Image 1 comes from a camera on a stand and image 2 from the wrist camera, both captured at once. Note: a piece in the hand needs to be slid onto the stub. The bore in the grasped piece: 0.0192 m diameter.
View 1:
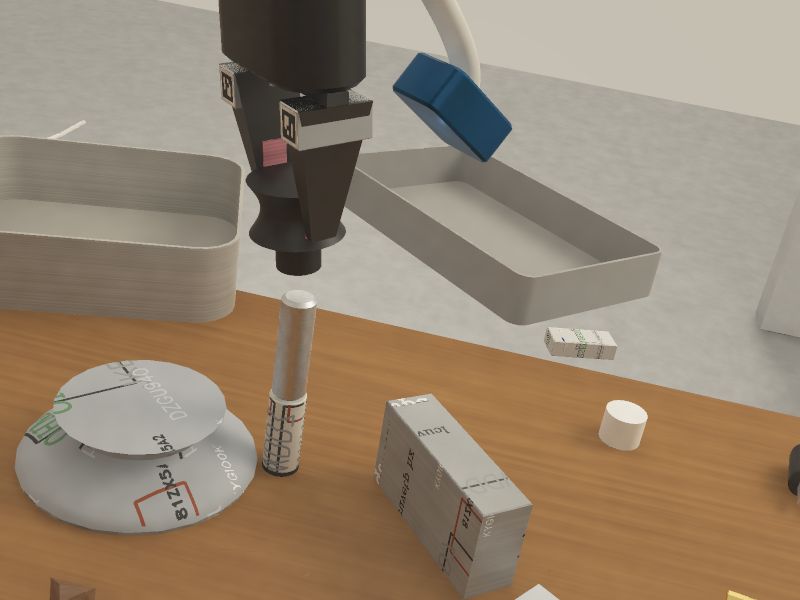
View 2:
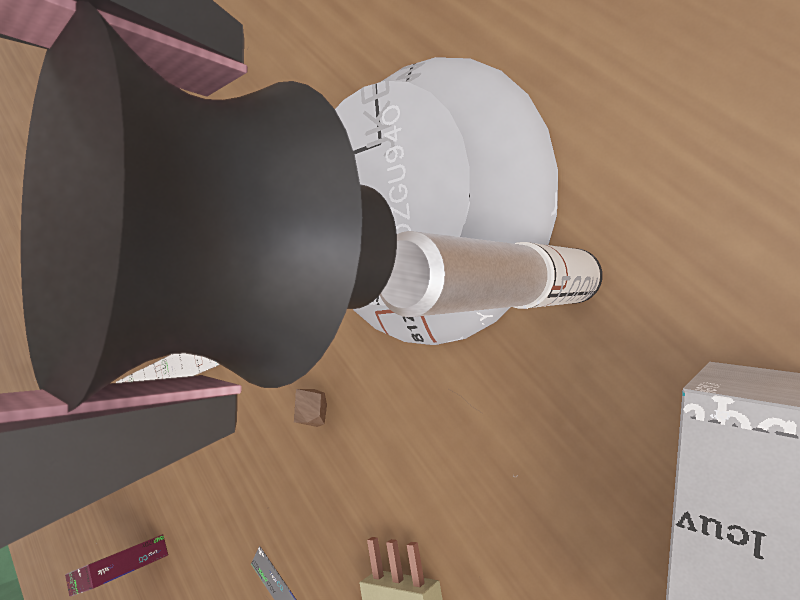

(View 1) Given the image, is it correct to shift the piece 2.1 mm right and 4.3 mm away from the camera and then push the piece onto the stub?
Not yet. That move goes the wrong way. Tilt the piece's rear end 7 degrees right, pivoting on its leading end. Move the piece 2.1 mm right and 4.3 mm toward the camera. Then slide it straight on.
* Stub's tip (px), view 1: (299, 296)
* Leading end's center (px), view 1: (298, 265)
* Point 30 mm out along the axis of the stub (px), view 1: (305, 241)
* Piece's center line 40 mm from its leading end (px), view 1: (296, 189)
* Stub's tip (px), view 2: (402, 274)
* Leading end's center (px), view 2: (354, 247)
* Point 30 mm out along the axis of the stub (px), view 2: (286, 273)
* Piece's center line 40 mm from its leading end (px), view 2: (109, 219)
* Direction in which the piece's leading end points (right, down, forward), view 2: [0.70, 0.01, 0.71]
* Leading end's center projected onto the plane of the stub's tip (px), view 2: (403, 250)
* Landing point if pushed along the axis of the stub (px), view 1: (295, 291)
